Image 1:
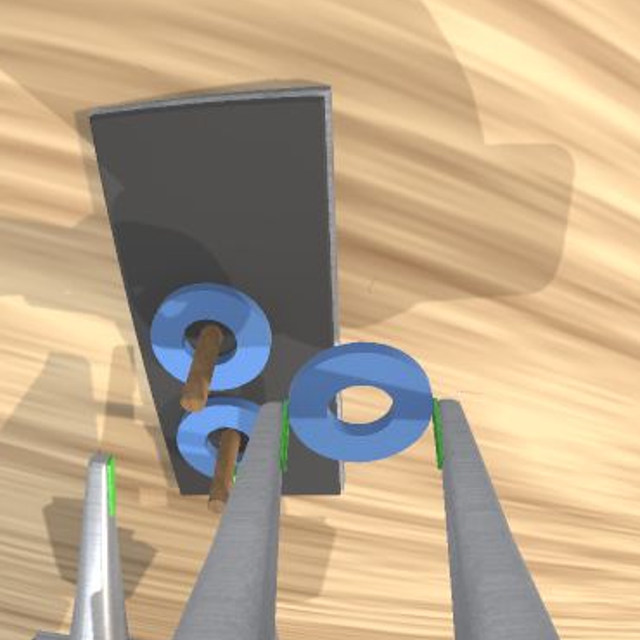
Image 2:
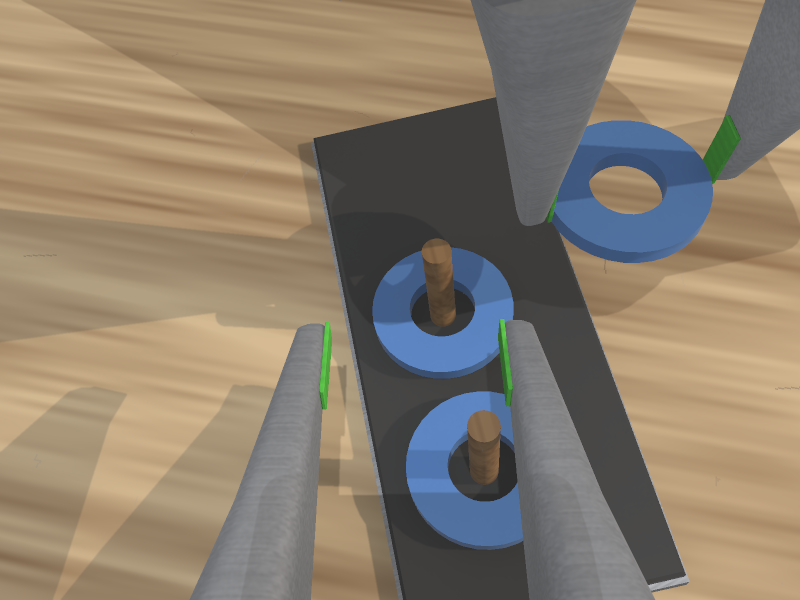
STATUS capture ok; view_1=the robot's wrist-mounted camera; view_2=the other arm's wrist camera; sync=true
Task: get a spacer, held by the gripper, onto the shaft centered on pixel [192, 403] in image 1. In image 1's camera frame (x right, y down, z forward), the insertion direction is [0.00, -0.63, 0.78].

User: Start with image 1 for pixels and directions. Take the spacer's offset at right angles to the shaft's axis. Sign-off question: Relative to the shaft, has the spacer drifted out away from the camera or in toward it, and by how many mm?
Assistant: In toward the camera, 10 mm
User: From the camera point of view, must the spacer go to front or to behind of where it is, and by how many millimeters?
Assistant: To behind, 10 mm
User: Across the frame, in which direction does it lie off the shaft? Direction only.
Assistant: right
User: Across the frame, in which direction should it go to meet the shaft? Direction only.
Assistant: left
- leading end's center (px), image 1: x=360, y=399
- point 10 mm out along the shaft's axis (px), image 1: x=185, y=431
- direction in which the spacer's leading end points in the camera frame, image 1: [-0.04, -0.63, 0.78]
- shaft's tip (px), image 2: x=436, y=251
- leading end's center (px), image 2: x=623, y=195
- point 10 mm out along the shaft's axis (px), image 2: x=433, y=223
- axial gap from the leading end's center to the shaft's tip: 2 mm
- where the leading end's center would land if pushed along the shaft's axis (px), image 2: x=622, y=200
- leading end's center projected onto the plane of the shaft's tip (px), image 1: x=360, y=394
